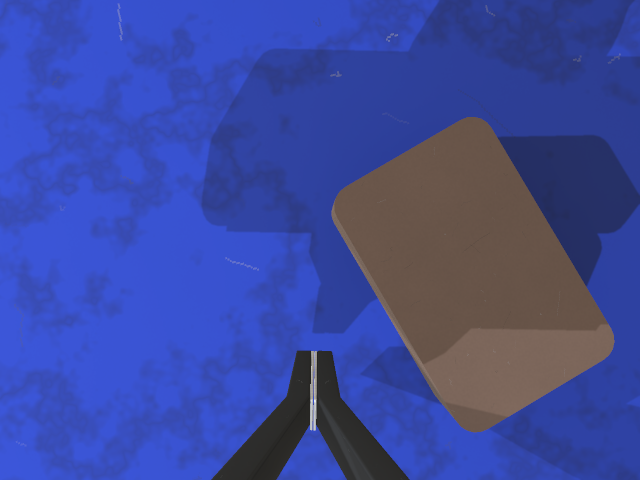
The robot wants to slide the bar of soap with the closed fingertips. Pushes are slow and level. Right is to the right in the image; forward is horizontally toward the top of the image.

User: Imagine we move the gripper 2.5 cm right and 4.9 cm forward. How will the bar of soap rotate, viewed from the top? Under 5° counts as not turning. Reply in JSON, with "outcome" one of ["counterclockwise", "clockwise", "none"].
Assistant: {"outcome": "clockwise"}

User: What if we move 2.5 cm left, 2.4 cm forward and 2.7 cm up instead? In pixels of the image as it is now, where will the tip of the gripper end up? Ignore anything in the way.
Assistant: [221, 302]
